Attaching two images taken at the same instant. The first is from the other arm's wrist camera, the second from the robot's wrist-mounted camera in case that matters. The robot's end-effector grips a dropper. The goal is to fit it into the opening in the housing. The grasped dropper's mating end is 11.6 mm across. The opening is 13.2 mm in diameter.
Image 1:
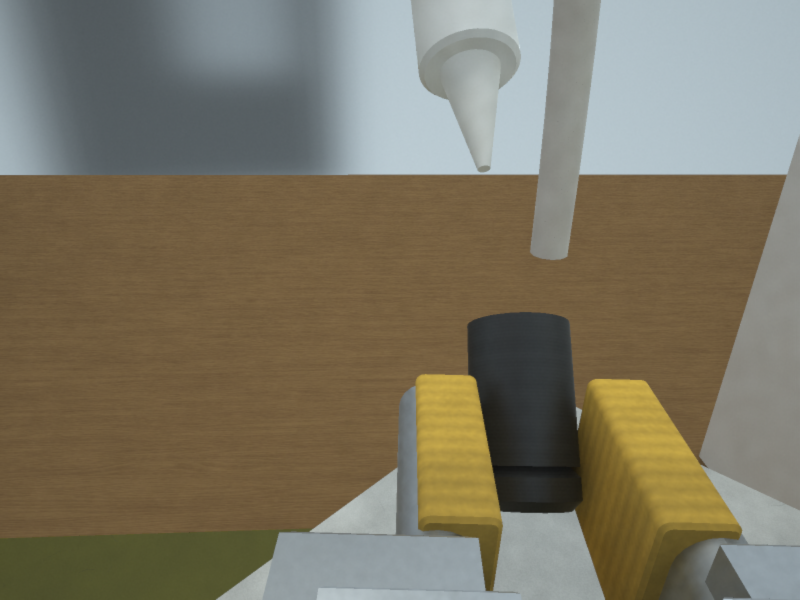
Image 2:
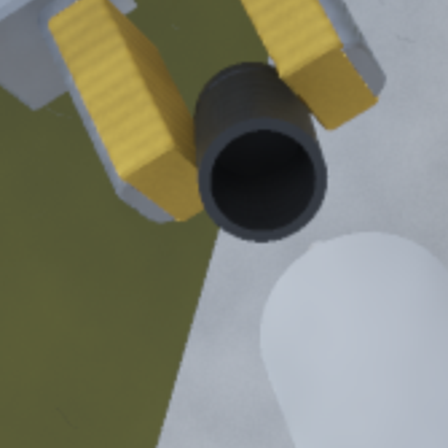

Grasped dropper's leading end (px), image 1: [484, 169]
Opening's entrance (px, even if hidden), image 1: [517, 325]
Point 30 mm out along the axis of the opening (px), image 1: [509, 160]
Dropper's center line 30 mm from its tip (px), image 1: [464, 32]
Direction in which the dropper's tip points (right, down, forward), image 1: [0.08, 0.95, -0.30]
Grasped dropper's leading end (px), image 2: [318, 251]
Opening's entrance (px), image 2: [263, 181]
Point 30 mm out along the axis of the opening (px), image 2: [280, 274]
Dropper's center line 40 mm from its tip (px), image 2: [408, 415]
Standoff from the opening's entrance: 28.5 mm
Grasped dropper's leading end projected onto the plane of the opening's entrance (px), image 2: [296, 165]
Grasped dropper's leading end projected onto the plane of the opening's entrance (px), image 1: [489, 325]
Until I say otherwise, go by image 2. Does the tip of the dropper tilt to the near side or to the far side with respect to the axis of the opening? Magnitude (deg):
Far side, 1 degree
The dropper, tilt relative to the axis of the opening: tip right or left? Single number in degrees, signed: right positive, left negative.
-5
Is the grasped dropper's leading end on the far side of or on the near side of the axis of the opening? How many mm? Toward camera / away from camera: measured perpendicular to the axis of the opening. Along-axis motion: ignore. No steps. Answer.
Near side, 1.0 mm
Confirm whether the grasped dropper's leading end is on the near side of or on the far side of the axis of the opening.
Near side
